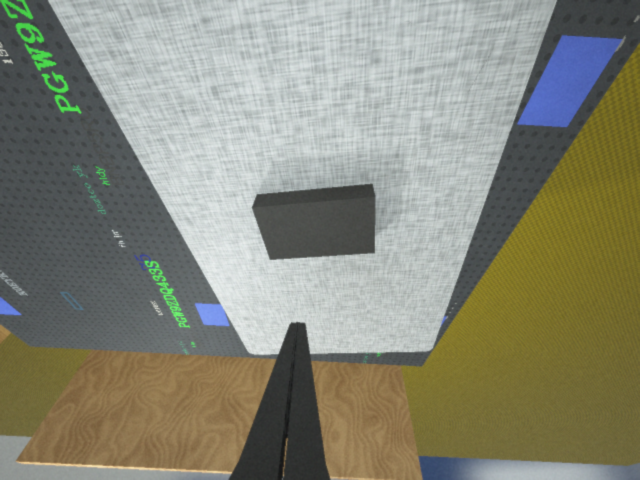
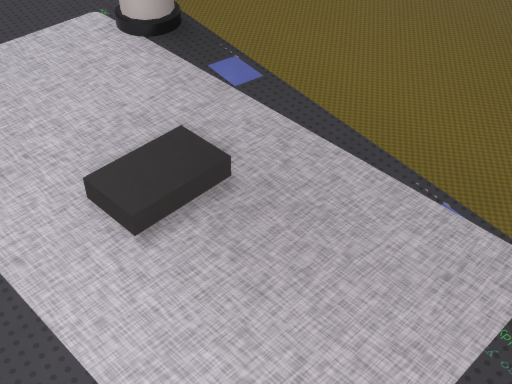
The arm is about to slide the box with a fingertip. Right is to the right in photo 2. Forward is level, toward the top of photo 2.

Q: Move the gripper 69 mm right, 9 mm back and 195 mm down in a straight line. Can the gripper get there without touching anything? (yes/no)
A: no
